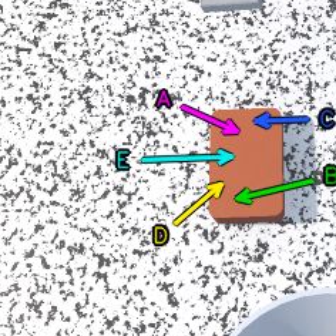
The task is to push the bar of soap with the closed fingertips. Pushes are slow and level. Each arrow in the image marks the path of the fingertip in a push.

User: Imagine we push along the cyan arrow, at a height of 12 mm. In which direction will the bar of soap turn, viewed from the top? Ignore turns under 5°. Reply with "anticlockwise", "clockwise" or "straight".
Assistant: clockwise
